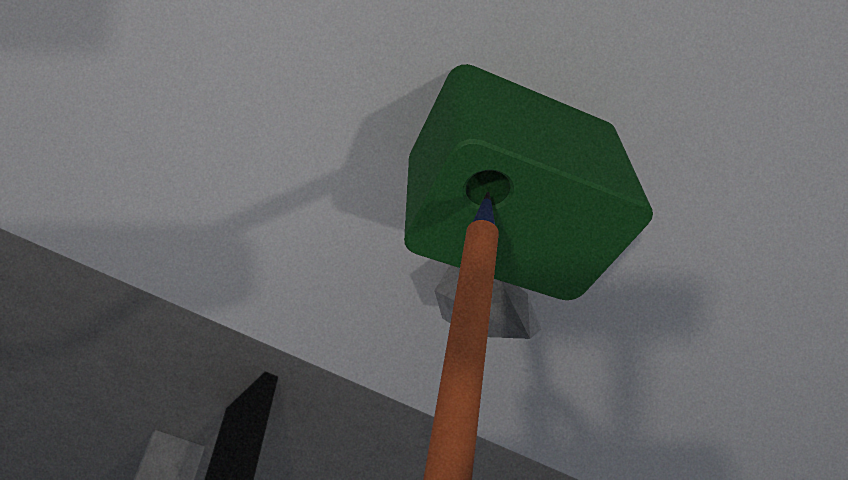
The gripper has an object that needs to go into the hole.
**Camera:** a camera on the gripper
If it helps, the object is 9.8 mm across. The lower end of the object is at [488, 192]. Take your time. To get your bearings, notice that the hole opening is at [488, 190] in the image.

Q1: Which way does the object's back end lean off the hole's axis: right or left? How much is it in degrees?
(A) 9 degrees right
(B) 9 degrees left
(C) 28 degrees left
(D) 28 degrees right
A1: B

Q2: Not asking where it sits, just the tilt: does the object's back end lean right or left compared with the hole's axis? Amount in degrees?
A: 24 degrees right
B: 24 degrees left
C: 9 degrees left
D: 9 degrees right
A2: C

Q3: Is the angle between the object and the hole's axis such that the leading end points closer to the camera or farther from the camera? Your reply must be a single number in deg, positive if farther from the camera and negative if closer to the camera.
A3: 2

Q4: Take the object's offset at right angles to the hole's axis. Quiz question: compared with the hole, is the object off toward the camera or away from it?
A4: Away from it

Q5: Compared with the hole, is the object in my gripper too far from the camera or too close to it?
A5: It's too far from the camera.
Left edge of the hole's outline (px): [465, 193]
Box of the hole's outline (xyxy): [465, 172, 510, 208]
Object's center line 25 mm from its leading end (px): [481, 243]
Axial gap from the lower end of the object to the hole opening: 0 mm
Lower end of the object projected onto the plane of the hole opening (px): [488, 192]
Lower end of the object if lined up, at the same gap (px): [488, 191]
